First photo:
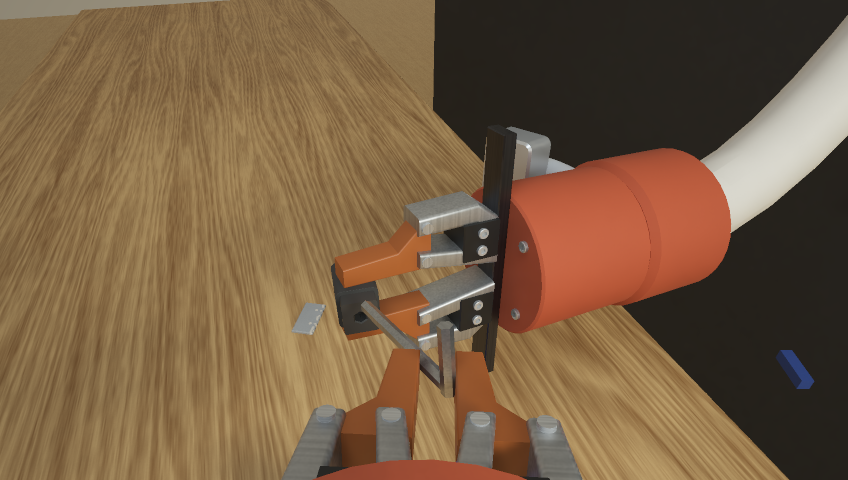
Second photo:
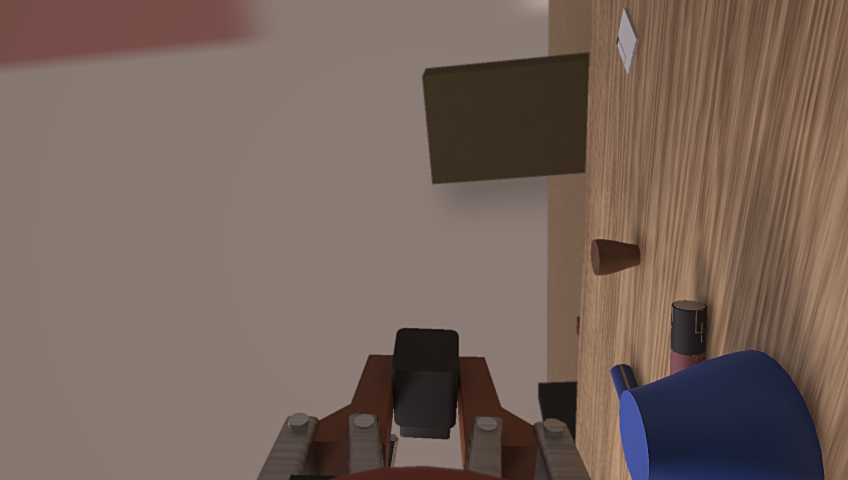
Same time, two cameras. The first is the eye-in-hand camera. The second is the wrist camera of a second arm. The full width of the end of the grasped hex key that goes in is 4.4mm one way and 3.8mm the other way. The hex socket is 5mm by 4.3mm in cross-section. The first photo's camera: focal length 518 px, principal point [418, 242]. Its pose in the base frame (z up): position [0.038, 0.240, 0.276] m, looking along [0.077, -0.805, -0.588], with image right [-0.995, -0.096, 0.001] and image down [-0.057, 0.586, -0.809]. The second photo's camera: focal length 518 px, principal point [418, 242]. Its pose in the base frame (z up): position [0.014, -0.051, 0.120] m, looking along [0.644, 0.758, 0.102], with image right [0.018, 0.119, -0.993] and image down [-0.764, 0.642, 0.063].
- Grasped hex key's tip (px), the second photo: [391, 437]
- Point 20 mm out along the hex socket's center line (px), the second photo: [425, 462]
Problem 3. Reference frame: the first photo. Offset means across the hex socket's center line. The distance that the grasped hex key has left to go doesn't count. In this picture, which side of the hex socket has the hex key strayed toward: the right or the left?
It has strayed toward the right.
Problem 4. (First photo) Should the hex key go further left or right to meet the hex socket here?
left
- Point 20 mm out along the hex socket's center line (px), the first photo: [368, 352]
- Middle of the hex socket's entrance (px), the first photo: [360, 317]
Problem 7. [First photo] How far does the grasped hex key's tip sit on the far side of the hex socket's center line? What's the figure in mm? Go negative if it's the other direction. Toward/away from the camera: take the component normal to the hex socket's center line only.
-10.1
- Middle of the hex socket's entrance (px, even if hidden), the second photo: [426, 419]
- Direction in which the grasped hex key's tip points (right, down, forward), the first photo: [-0.49, -0.30, 0.82]
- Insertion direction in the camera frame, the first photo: [-0.23, -0.49, 0.84]
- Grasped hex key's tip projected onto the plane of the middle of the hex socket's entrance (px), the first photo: [363, 295]
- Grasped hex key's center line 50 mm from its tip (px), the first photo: [438, 376]
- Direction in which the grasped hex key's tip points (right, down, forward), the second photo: [0.16, -0.95, -0.25]
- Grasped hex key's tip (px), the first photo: [365, 305]
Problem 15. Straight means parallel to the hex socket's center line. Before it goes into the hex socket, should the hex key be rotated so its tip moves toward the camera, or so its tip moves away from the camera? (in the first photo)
It should be rotated so its tip moves toward the camera.
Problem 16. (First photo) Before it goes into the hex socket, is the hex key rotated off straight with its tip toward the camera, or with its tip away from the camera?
It's rotated with its tip away from the camera.
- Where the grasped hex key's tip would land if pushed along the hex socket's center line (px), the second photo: [390, 422]
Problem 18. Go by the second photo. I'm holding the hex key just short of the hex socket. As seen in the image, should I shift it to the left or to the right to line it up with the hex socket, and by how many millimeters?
To the right, 10.4 mm
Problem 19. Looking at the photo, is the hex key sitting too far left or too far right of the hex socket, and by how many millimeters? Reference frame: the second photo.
Too far left, 10.4 mm
